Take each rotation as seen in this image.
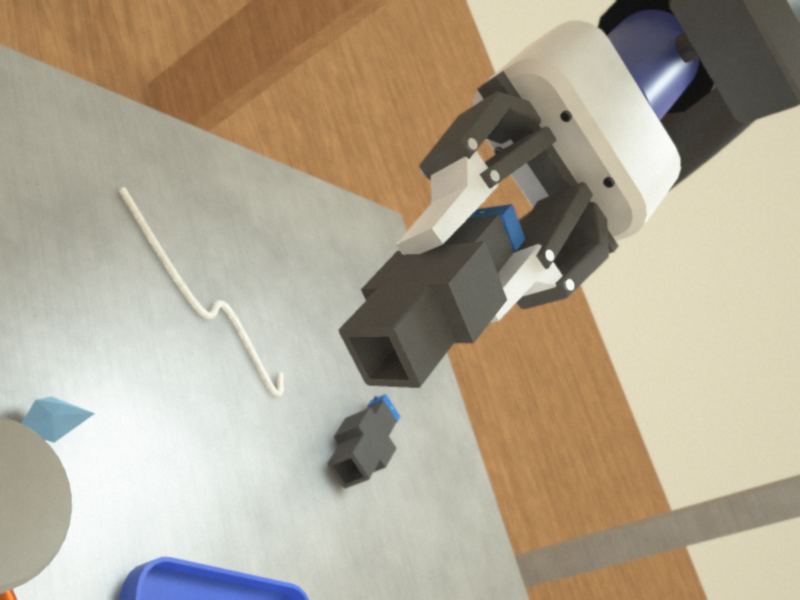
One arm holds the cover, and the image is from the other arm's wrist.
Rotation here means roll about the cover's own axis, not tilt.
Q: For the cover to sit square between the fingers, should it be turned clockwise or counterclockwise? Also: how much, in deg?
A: Counterclockwise, 16 degrees
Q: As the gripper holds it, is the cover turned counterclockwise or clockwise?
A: Clockwise
